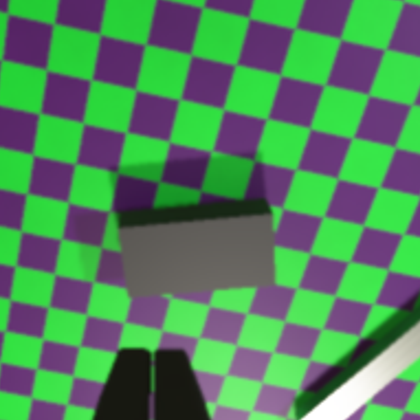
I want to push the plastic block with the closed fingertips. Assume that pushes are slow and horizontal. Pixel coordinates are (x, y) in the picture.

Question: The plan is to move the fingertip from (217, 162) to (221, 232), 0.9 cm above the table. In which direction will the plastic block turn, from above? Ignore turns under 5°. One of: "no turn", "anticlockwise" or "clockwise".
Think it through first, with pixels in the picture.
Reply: In the picture, it goes mostly down.
The center of mass is at (196, 248).
The push's line passes right of the center of mass.
Pushing down, right of the center of mass, turns it clockwise.
Answer: clockwise
